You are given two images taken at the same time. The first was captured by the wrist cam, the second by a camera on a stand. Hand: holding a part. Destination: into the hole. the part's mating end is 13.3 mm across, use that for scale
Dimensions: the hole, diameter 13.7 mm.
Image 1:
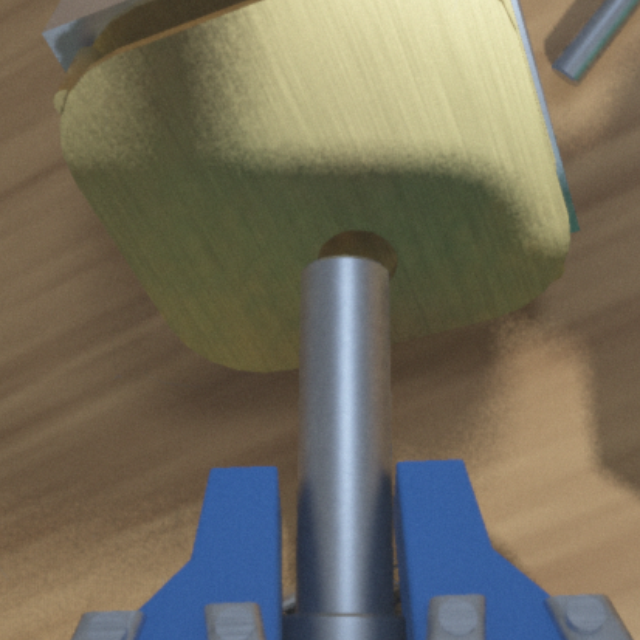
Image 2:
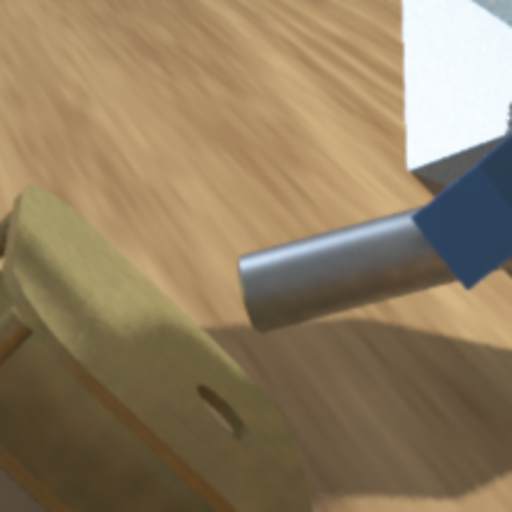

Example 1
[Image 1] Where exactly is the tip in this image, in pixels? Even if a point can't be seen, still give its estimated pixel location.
[344, 270]
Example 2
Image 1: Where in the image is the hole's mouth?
[357, 262]
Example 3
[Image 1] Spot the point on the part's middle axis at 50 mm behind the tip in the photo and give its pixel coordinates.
[344, 614]
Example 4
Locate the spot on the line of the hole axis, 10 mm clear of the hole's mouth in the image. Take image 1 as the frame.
[356, 300]
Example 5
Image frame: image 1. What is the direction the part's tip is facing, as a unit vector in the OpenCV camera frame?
[0.01, -0.94, 0.33]
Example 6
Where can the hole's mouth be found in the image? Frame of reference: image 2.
[226, 415]
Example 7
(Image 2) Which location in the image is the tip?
[247, 294]
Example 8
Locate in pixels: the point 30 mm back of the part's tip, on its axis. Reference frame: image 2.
[420, 248]
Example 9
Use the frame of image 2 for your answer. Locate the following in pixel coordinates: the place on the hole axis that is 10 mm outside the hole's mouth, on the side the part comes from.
[268, 373]
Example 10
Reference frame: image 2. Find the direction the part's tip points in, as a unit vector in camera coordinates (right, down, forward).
[-0.95, 0.28, 0.12]
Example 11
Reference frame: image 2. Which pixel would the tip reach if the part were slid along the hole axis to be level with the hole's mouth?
[177, 364]
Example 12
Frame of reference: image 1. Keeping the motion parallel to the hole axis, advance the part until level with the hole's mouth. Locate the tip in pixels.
[348, 206]
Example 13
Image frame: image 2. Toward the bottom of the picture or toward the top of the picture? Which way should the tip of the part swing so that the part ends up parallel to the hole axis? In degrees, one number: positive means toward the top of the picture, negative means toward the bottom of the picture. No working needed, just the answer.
-29
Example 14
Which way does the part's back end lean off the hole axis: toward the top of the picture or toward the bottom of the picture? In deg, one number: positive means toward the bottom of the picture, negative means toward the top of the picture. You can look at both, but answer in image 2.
29
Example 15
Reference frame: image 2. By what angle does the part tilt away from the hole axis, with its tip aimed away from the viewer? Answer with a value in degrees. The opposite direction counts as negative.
0
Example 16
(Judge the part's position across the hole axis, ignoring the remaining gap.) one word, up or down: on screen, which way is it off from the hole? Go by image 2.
up
